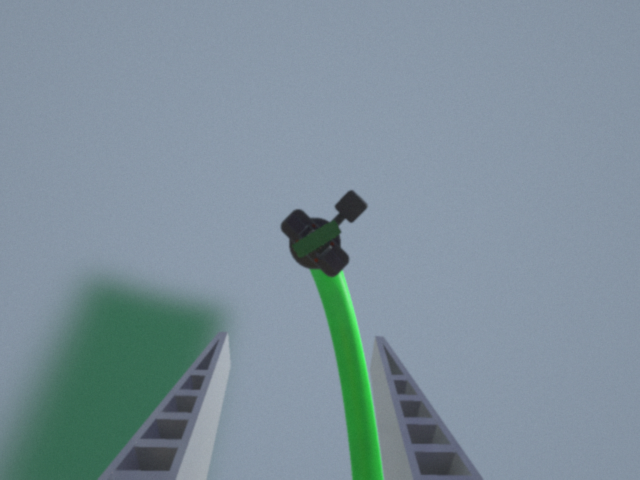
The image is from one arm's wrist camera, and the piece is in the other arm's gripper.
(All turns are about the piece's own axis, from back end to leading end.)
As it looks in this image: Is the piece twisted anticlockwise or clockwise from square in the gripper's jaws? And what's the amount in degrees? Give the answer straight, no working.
clockwise, 14 degrees
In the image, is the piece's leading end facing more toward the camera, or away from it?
toward
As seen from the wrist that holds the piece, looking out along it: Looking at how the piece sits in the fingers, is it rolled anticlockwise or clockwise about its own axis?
anticlockwise
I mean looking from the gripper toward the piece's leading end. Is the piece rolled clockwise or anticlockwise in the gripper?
anticlockwise
